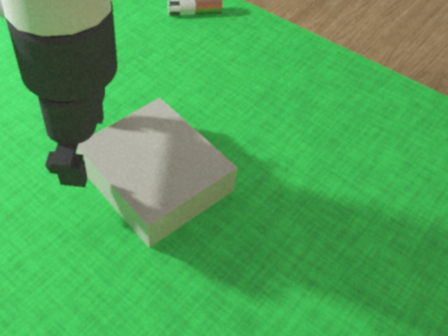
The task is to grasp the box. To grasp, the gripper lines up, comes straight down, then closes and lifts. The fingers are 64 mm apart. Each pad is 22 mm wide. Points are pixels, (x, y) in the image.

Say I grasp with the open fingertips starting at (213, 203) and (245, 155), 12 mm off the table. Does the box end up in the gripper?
No
